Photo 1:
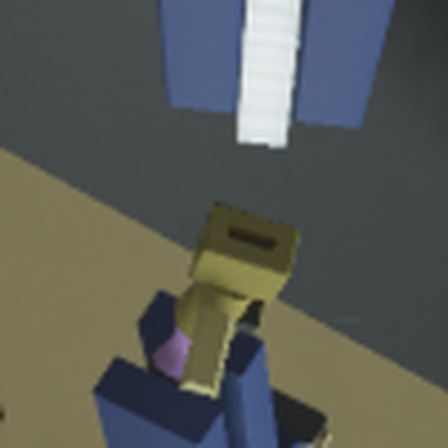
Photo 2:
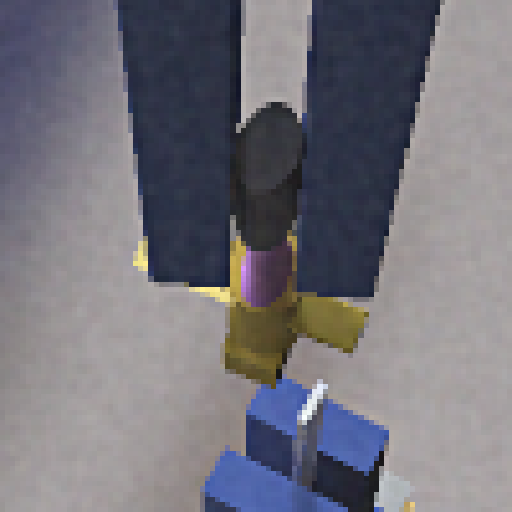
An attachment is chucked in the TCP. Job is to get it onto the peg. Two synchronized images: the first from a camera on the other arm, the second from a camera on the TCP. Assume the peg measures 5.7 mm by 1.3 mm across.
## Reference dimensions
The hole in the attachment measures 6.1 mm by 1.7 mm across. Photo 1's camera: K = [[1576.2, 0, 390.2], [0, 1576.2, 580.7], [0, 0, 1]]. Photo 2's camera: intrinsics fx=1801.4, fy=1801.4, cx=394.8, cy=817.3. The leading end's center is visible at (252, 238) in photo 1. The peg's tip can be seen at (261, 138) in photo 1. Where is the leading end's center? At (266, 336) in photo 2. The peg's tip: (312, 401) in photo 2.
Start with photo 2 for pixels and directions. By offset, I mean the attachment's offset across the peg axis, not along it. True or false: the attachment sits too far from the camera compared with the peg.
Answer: True
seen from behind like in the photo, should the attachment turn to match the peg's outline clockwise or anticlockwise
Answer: clockwise
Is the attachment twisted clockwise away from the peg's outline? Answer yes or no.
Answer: No
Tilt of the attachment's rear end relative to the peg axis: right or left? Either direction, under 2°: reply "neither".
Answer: neither
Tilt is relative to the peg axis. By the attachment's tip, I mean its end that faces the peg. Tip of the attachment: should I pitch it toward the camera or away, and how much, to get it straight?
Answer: Toward, 12°
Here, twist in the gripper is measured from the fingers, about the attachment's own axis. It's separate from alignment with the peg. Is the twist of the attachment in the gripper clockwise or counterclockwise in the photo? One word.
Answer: clockwise
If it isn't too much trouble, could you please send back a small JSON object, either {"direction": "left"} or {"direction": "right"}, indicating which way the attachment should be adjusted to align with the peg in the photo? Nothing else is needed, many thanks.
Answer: {"direction": "right"}
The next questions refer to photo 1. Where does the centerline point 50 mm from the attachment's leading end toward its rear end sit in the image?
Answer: (177, 367)
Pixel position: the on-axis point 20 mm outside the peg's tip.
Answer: (254, 224)
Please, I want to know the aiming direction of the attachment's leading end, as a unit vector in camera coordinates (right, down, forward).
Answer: [0.31, -0.19, -0.93]
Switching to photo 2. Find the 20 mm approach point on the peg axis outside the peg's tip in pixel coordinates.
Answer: (322, 329)
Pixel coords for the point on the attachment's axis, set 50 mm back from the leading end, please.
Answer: (267, 200)
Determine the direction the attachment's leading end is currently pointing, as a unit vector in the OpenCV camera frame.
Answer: [-0.07, -0.02, 1.00]
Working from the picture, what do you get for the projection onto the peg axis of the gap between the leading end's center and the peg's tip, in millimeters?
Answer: 11 mm
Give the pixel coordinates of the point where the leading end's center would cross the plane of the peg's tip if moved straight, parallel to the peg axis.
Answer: (263, 376)
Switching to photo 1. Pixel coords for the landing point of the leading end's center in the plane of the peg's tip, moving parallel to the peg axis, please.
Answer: (256, 190)
